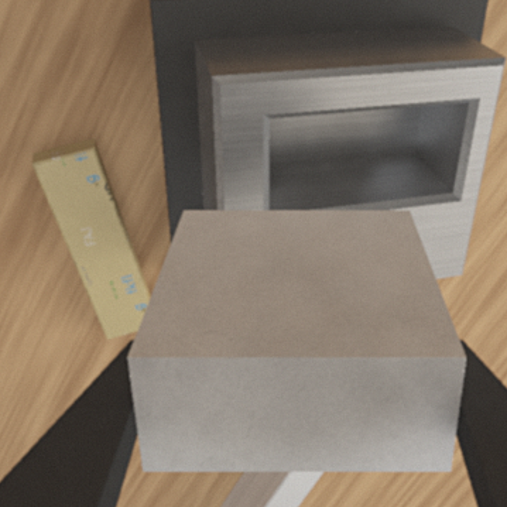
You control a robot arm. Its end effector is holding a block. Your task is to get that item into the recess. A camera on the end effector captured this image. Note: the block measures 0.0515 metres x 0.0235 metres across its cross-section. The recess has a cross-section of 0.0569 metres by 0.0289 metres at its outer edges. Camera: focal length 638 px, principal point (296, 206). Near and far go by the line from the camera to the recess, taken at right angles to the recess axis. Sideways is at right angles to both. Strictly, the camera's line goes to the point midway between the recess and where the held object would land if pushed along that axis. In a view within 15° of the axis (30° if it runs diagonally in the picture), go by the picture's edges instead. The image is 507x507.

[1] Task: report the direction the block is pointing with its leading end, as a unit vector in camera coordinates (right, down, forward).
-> [0.00, -0.41, 0.91]
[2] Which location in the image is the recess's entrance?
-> (371, 162)
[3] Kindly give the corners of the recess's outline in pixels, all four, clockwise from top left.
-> (271, 121), (472, 105), (456, 196), (270, 218)
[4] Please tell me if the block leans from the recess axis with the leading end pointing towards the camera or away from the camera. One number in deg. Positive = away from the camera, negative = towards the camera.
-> 14
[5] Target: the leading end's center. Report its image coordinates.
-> (296, 256)
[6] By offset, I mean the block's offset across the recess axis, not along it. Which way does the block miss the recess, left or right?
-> left
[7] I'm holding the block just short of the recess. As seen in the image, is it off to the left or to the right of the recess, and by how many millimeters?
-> To the left, 29 mm
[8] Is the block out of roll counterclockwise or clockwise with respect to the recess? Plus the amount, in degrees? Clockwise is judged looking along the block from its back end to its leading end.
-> Counterclockwise, 1°
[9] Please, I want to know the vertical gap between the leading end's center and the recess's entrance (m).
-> 0.027 m
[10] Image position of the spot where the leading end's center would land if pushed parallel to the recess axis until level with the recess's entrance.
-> (269, 198)
